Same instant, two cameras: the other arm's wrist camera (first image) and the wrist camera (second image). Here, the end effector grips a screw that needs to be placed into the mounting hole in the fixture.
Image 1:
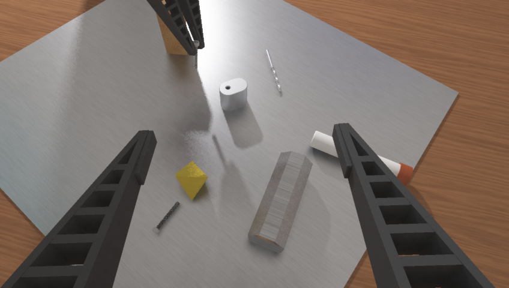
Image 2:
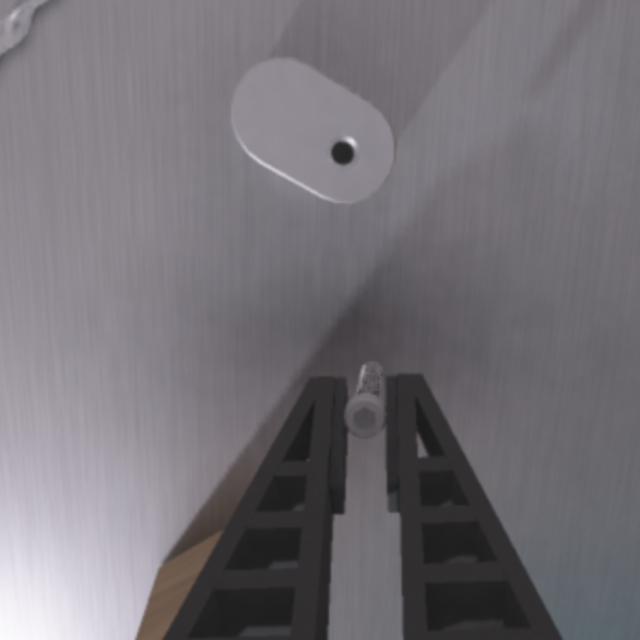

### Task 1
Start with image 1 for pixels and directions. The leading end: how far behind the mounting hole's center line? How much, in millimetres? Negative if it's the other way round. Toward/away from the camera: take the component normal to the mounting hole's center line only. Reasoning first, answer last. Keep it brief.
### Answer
Leading end at (195, 67), mounting hole at (227, 87)
Gap along the axis ≈ 8.3 mm
Pushed straight in, it lands at (196, 73)
Its miss has a component of 17.3 px away from the viewer
Scale that way ≈ 0.73 px/mm
Offset = 17.3 / 0.73 = 23.7 mm
So: 23.7
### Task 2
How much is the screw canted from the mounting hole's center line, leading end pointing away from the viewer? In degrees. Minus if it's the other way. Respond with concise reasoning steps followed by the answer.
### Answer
If it were straight, the screw would be seen about 44° from end-on
It's seen about 47° from end-on
Its rear end leans 47 - 44 = 3° away from the viewer, so its leading end points toward the viewer
So: -3
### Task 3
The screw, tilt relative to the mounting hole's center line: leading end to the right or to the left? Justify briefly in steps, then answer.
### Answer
Leading end at (195, 67)
30 mm back along its center line: (195, 44)
If it were straight, that would be at (192, 45)
The difference has a component of 3.9 px to the right
At about 1.06 px/mm, that's 3.9 / 1.06 = 3.7 mm
Its rear end leans asin(3.7 / 30) = 7° that way, so its leading end points to the left
So: Left
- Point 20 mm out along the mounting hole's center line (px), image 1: (227, 74)
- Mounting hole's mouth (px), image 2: (343, 153)
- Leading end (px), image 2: (372, 371)
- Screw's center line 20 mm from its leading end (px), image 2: (368, 397)
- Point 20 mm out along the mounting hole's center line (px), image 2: (350, 153)
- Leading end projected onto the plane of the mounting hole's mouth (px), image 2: (368, 360)
